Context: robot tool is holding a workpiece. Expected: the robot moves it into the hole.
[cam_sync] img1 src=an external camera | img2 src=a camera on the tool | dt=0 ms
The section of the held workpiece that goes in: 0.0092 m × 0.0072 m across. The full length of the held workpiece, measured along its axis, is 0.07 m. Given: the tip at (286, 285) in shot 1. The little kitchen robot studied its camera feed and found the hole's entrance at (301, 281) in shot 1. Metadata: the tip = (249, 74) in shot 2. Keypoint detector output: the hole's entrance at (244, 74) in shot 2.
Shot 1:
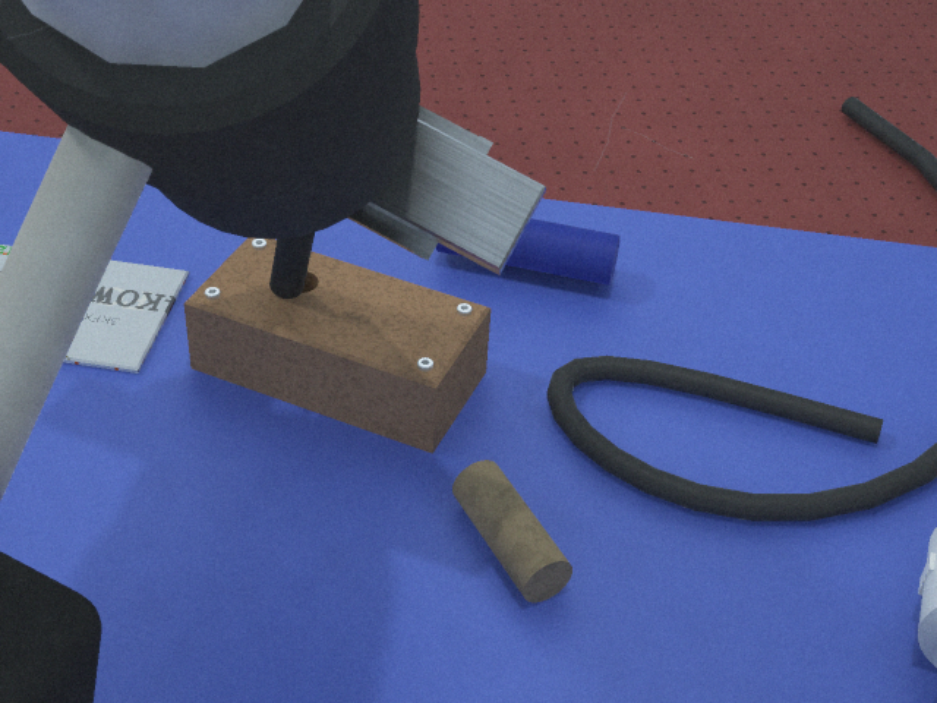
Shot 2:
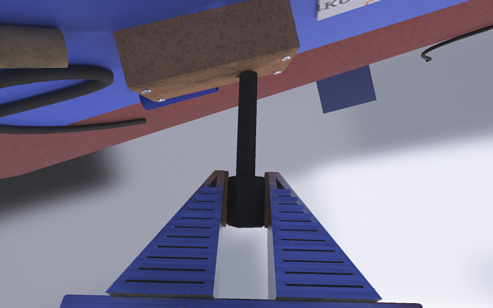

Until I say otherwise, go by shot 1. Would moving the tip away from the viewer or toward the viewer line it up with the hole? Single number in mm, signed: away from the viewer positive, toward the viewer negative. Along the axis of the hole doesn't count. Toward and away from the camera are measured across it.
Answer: +3.3
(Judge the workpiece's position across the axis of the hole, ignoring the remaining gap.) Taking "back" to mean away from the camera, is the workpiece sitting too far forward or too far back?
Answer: too far forward
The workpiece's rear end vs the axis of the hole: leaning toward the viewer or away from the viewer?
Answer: Toward
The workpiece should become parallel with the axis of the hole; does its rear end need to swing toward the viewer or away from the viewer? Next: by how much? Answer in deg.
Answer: 18° away
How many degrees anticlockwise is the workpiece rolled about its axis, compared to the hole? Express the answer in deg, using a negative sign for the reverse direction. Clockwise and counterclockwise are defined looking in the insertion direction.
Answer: -25
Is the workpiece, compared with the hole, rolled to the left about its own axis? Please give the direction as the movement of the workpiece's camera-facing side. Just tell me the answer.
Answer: Yes
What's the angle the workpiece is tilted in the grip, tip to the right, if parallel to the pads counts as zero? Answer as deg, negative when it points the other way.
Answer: 0
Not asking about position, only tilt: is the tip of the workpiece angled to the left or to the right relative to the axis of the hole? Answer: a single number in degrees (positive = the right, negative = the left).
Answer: -8
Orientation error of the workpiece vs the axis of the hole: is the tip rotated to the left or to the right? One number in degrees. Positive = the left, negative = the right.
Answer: +8
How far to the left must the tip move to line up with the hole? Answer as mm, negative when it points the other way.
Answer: -3.9
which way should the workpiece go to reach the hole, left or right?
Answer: right
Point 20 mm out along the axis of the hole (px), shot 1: (298, 221)
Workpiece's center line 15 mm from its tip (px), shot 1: (292, 253)
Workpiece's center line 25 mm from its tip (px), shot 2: (247, 125)
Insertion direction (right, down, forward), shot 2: [-0.24, -0.97, -0.05]
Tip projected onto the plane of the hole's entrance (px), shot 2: (248, 71)
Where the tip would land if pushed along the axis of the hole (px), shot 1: (286, 289)
